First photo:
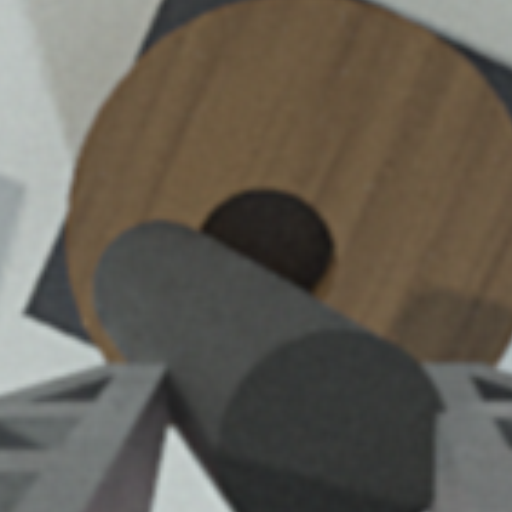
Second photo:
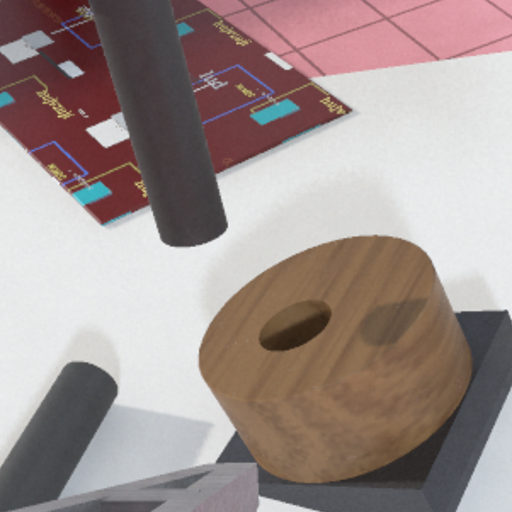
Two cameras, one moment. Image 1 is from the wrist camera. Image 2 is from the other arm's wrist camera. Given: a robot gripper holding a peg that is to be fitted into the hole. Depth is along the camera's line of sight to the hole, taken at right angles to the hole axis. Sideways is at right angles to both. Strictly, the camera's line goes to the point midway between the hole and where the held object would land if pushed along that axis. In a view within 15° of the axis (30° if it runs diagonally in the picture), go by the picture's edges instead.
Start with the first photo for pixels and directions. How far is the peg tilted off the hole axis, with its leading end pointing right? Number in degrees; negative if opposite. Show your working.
Leading end at [160, 288]
50 mm back along its center line: [247, 368]
If it were straight, that would be at [98, 392]
The difference has a component of 147.3 px right
At about 12.62 px/mm, that's 147.3 / 12.62 = 11.7 mm
Its back end leans asin(11.7 / 50) = 14° that way, so its leading end points left
Answer: -14

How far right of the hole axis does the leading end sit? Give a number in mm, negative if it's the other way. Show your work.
Leading end at [160, 288], hole at [264, 260]
Gap along the axis ≈ 30.9 mm
Pushed straight in, it lands at [184, 249]
Its miss has a component of 80.2 px left
Scale that way ≈ 7.78 px/mm
Offset = 80.2 / 7.78 = 10.3 mm
Answer: -10.3

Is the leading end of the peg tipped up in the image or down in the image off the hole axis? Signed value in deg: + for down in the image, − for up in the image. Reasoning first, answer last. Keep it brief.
Leading end at [160, 288]
50 mm back along its center line: [247, 368]
If it were straight, that would be at [98, 392]
The difference has a component of 20.1 px up in the image
At about 12.43 px/mm, that's 20.1 / 12.43 = 1.6 mm
Its back end leans asin(1.6 / 50) = 2° that way, so its leading end points down in the image
Answer: 2
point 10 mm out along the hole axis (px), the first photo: [261, 272]
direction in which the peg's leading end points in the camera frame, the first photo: [-0.23, -0.12, 0.96]
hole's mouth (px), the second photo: [295, 325]
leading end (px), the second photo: [194, 230]
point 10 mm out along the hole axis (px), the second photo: [277, 292]
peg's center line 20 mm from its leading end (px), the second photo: [170, 147]
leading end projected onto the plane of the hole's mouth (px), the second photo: [255, 334]

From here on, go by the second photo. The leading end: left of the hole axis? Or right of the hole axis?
left

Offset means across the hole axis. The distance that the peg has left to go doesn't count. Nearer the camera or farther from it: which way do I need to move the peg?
Nearer the camera.
